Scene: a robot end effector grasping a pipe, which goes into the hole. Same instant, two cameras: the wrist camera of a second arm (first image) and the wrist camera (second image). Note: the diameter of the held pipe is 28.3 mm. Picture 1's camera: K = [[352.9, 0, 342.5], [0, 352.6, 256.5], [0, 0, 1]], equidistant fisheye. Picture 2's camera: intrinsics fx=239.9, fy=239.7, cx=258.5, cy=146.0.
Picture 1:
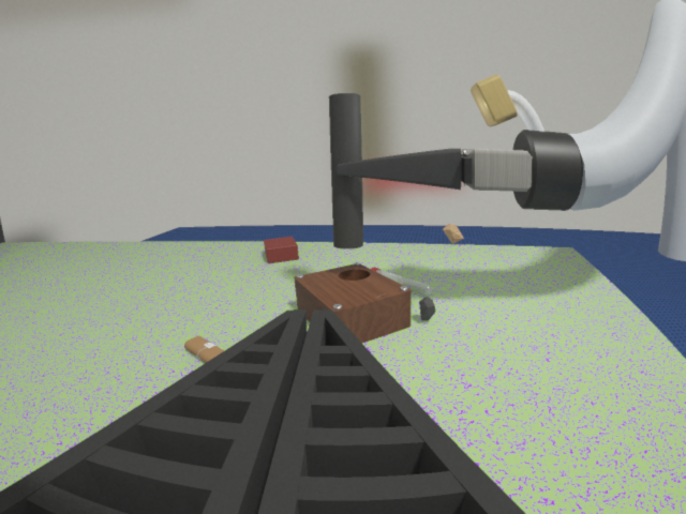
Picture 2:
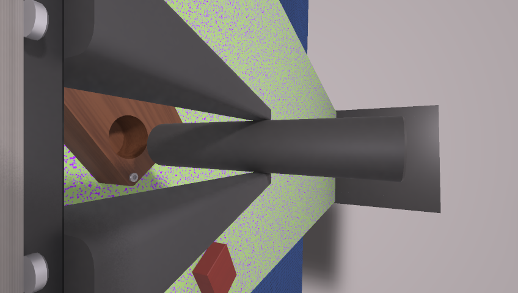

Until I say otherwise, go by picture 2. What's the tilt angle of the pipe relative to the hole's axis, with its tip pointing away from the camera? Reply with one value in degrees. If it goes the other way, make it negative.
1.8

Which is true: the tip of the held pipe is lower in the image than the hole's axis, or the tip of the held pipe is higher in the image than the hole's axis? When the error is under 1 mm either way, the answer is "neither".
Lower

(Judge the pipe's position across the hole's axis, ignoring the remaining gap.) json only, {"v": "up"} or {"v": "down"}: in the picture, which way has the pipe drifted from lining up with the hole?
{"v": "down"}

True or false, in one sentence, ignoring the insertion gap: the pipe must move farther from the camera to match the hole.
False, it must not move farther from the camera.

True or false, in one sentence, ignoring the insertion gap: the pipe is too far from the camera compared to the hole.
True, it is too far from the camera.

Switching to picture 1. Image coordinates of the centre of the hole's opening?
[354, 274]

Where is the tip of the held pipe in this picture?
[348, 245]

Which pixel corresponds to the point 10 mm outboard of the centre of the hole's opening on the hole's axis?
[353, 264]

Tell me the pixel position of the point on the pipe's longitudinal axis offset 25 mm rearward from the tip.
[347, 219]

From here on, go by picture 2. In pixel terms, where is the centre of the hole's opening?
[129, 137]

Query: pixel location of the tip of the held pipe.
[164, 144]

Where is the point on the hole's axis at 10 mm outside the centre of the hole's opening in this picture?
[140, 136]

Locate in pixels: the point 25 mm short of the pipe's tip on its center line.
[193, 145]

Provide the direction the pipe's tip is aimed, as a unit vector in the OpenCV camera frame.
[-0.90, -0.02, 0.43]

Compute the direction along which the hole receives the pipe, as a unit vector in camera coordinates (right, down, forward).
[-0.91, 0.00, 0.40]

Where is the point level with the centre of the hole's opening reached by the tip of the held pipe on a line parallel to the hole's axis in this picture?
[136, 144]

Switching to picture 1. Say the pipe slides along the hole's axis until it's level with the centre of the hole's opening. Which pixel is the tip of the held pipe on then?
[350, 272]

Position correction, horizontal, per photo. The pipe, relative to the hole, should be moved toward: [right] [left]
Right
